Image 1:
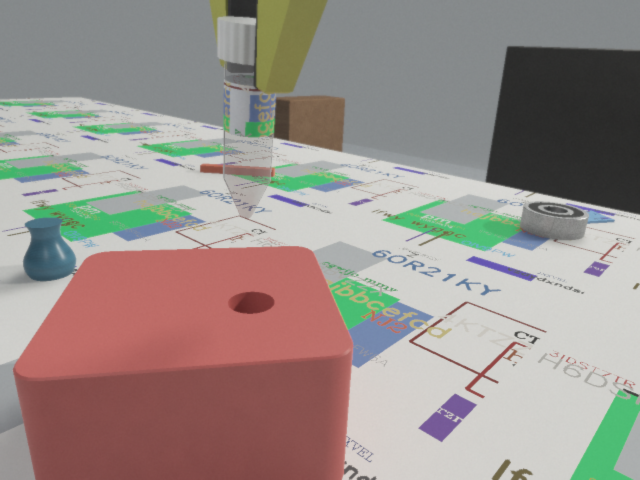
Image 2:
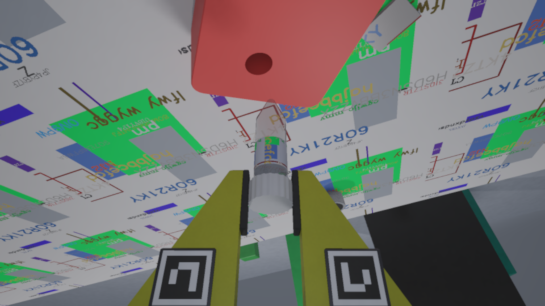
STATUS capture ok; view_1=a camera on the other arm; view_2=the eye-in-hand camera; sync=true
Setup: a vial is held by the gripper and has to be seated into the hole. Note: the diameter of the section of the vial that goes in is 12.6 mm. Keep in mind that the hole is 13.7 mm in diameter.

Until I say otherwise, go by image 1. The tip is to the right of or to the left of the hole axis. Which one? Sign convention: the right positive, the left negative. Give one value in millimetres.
-1.3
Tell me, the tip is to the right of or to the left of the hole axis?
left
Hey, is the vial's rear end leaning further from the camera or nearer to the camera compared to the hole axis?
nearer
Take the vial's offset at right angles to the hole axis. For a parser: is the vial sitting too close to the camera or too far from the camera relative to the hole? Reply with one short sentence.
It is too far from the camera.
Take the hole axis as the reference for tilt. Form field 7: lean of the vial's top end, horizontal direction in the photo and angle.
Right, 2°
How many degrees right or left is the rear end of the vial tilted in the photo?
2° right.
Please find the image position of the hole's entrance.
(251,302)
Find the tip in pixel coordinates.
(245,215)
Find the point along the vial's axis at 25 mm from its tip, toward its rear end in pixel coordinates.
(248,128)
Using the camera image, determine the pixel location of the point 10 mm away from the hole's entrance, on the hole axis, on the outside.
(251,271)
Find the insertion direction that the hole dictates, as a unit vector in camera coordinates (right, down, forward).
[-0.05, 0.94, 0.34]
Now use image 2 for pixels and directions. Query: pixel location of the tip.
(271,101)
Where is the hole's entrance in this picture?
(258,64)
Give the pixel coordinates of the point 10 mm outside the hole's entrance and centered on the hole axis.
(261,78)
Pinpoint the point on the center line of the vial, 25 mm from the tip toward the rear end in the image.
(270,146)
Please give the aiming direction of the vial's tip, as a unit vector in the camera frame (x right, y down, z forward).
[0.00, -0.82, 0.57]
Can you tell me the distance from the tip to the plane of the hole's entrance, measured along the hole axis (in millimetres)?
26.2
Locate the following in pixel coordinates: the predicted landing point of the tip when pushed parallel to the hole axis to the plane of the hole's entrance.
(263,62)
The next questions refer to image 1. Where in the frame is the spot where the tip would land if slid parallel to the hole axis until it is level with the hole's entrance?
(246,299)
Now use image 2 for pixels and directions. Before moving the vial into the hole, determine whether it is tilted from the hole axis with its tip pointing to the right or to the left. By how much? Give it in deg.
8° right
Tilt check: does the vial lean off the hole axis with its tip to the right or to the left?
right
